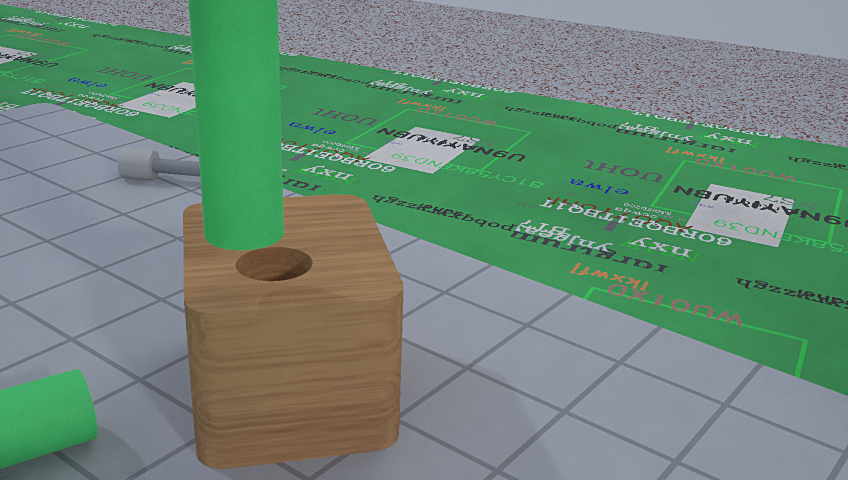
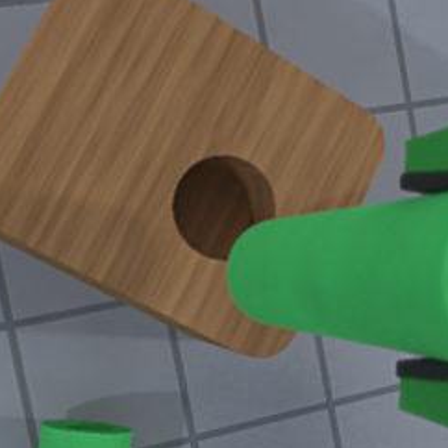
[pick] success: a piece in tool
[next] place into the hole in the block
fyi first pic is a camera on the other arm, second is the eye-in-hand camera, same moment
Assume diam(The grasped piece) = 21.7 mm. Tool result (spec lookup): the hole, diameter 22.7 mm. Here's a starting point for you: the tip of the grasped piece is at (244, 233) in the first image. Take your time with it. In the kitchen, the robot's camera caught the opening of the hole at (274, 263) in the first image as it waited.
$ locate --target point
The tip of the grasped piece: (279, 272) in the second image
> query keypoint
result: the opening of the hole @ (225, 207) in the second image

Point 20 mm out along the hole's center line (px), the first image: (272, 201)
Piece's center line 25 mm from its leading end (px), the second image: (317, 273)
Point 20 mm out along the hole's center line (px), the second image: (248, 202)
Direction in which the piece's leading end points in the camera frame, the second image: [-0.36, -0.03, 0.93]
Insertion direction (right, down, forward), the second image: [-0.36, -0.03, 0.93]
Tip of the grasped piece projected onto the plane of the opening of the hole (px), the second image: (257, 272)
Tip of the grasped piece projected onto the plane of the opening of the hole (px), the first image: (246, 285)
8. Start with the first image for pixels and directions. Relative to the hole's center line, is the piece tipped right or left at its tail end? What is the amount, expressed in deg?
0.0°
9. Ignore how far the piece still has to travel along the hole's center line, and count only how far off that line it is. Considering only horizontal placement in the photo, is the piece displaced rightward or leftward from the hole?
It's displaced leftward.
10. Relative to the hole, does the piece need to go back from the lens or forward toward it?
Back from the lens, 13 mm.
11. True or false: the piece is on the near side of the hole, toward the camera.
True
